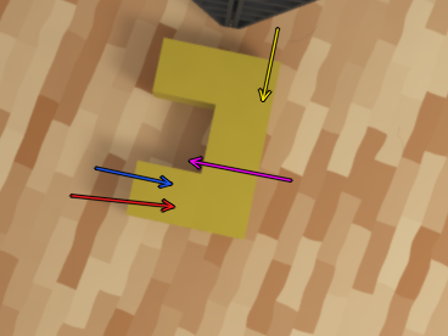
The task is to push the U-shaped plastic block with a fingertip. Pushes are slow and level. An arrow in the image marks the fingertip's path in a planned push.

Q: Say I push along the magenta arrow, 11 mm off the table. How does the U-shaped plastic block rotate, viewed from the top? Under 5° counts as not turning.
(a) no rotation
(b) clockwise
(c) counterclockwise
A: b
